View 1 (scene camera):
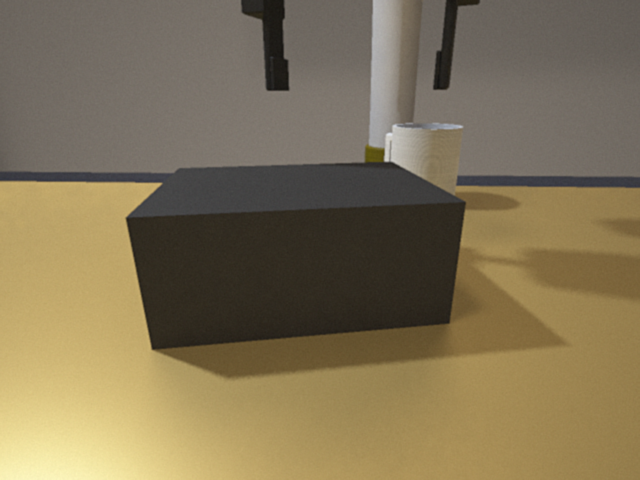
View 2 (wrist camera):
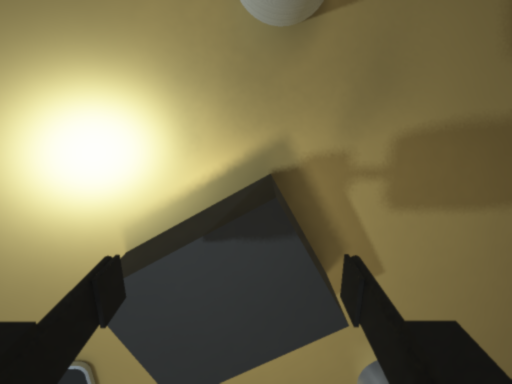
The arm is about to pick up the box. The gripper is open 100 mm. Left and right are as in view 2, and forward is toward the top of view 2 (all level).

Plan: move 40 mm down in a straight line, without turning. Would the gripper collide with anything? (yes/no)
no
